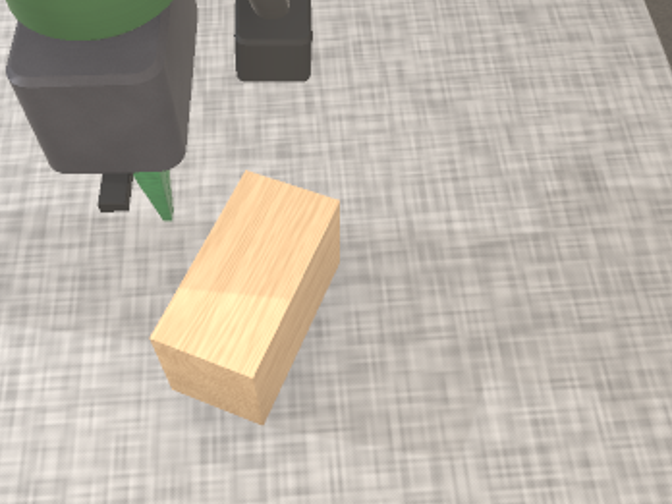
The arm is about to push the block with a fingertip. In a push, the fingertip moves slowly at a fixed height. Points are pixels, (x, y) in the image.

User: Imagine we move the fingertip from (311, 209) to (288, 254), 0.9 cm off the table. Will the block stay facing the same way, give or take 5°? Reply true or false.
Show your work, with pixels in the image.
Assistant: In the image, it goes mostly down.
The center of mass is at (254, 296). Projected to the push's height, it's at (257, 315).
The push's line passes through the center of mass.
Pushing down, through the center of mass, slides it with almost no turn.
Answer: true
